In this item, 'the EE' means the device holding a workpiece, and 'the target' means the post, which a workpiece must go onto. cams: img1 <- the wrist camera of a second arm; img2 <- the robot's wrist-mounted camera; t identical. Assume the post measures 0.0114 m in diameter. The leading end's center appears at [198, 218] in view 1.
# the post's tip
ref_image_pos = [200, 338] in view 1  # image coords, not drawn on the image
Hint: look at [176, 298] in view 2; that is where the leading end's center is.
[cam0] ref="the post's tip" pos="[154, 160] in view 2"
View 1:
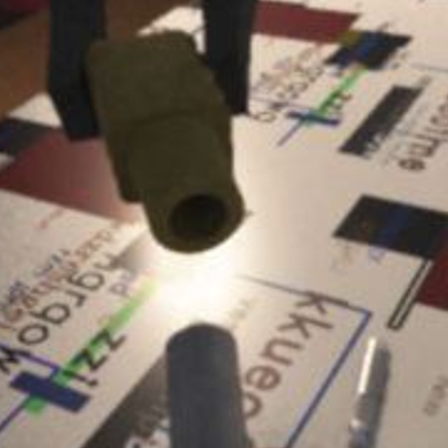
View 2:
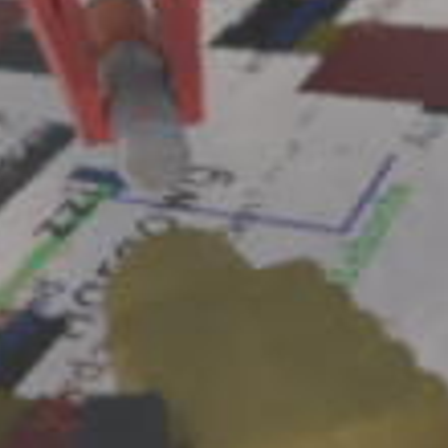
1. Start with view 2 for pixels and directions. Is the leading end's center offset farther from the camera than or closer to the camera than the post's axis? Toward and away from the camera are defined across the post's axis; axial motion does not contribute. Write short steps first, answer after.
View 2: leading end at [176, 298], post at [154, 160]
View 1: leading end at [198, 218], post at [200, 338]
Let g be the gap along the axis, d the offset away from view 2's camera, and s the offset to the right in view 2
s ≈ -1.8 mm
In view 2 it looks 17.5 mm out along the axis: 0.29 g + 0.96 d + 0.01 s = 17.5
In view 1 it looks 23.4 mm out along the axis: 0.81 g - 0.59 d + 0.03 s = 23.4
Solving: g = 34.6 mm, d = 7.8 mm
Answer: farther
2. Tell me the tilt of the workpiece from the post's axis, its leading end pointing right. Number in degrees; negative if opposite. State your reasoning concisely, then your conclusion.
Leading end at [176, 298]
30 mm back along its center line: [258, 406]
If it were straight, that would be at [203, 406]
The difference has a component of 53.7 px right
At about 9.52 px/mm, that's 53.7 / 9.52 = 5.6 mm
Its rear end leans asin(5.6 / 30) = 11° that way, so its leading end points left
Answer: -11
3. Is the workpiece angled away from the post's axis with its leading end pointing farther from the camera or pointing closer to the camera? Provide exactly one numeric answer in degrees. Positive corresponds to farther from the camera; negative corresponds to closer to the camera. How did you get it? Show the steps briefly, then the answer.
Leading end at [176, 298]
30 mm back along its center line: [258, 406]
If it were straight, that would be at [203, 406]
The difference has a component of 16.2 px farther from the camera
At about 8.52 px/mm, that's 16.2 / 8.52 = 1.9 mm
Its rear end leans asin(1.9 / 30) = 4° that way, so its leading end points closer to the camera
Answer: -4
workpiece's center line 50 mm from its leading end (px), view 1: [145, 82]
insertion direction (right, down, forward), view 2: [-0.08, -0.31, 0.95]
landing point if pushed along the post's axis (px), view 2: [154, 211]
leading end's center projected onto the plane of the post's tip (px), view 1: [210, 365]
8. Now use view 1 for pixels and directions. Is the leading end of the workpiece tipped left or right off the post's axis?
right
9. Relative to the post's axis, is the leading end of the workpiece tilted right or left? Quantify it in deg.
right, 11°
